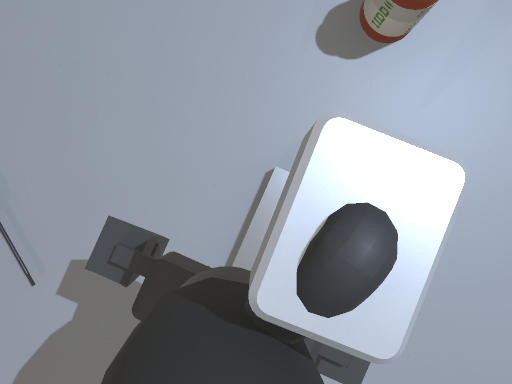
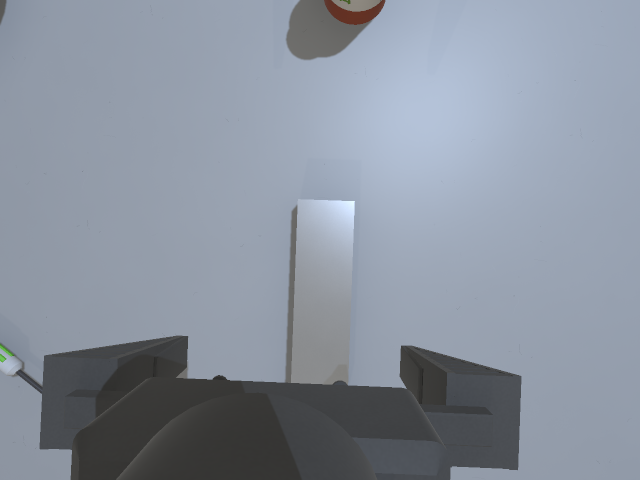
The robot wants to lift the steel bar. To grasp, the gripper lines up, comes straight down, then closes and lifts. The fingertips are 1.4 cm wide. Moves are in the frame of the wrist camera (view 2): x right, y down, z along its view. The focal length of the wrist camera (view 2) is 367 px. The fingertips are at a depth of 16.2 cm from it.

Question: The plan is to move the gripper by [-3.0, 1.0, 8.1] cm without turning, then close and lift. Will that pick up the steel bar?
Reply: No.
